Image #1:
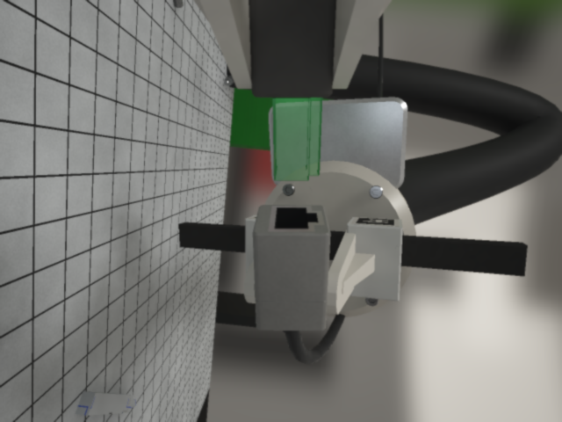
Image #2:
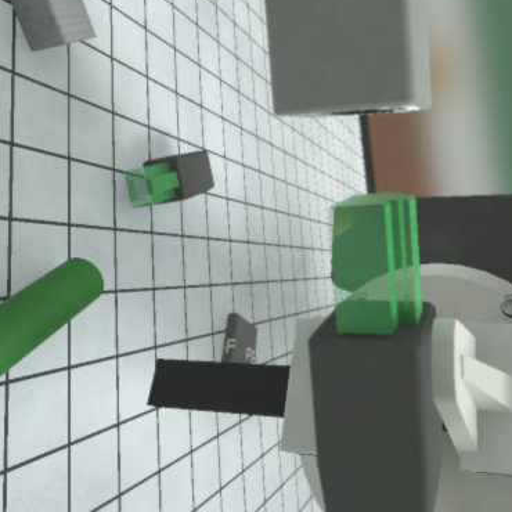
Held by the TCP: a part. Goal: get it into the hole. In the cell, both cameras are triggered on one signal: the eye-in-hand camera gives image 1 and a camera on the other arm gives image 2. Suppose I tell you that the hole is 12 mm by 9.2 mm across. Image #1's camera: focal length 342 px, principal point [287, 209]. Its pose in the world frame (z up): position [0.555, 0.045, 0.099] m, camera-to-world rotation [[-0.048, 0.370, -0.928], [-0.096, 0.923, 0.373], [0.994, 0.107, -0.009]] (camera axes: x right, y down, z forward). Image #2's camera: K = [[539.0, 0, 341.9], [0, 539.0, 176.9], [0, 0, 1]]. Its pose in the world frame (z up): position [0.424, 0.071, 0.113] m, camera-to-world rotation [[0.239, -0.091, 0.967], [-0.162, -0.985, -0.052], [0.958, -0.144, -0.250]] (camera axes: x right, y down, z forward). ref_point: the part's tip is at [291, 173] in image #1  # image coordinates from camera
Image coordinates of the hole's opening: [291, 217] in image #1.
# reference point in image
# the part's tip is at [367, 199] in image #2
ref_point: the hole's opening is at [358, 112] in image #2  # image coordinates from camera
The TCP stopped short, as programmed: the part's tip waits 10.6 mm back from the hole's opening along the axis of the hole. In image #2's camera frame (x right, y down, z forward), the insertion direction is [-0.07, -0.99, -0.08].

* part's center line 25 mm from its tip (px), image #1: [292, 34]
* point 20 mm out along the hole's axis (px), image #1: [292, 124]
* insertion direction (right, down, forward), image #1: [0.00, 0.93, 0.37]
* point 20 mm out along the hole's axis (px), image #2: [369, 278]
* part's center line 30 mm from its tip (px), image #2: [383, 433]
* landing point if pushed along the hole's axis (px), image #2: [361, 112]
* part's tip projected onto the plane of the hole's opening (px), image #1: [291, 220]
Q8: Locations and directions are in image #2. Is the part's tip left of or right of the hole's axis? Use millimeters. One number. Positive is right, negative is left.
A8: 0.4
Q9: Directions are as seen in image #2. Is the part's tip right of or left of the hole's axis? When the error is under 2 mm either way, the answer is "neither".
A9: neither
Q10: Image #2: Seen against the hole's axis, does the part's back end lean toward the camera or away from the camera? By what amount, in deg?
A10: 0°
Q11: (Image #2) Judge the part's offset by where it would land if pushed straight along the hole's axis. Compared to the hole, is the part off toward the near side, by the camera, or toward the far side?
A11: Toward the far side, 1.7 mm.
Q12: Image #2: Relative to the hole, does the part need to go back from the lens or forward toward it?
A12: Forward toward the lens, 1.7 mm.
